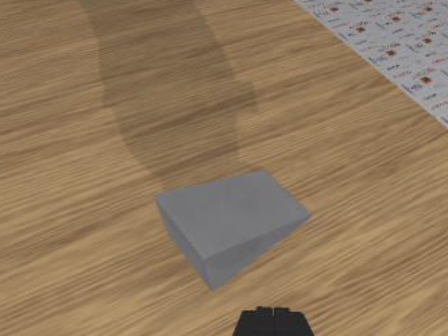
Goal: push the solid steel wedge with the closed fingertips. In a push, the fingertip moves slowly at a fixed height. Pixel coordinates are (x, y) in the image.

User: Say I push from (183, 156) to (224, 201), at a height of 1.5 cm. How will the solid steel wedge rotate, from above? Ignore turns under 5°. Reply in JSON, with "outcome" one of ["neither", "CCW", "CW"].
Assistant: {"outcome": "CW"}
